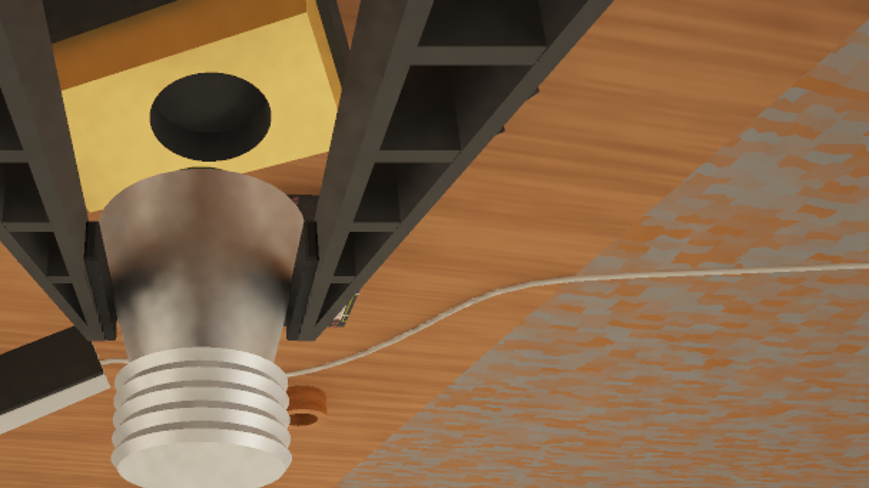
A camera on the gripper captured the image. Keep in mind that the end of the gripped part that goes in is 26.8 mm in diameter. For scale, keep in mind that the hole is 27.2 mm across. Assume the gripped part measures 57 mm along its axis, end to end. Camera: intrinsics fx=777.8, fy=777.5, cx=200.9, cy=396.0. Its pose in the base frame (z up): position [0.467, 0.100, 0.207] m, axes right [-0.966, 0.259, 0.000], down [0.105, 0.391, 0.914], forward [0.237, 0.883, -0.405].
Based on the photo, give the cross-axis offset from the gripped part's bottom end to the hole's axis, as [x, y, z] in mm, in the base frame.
[-0.2, 7.1, 0.0]
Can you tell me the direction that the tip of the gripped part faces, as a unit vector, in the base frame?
[0.00, 0.00, -1.00]
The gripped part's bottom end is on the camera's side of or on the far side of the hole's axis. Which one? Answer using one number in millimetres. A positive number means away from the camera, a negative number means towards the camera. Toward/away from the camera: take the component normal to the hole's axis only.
-7
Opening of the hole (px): [210, 120]
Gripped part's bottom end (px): [201, 200]
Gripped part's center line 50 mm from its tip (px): [201, 433]
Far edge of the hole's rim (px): [210, 161]
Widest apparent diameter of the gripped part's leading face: 102 px
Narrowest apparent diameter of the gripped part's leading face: 64 px
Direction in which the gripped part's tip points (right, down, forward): [0.00, -0.92, 0.40]
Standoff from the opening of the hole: 27 mm
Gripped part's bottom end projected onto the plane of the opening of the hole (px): [201, 96]
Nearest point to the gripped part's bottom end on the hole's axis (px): [211, 221]
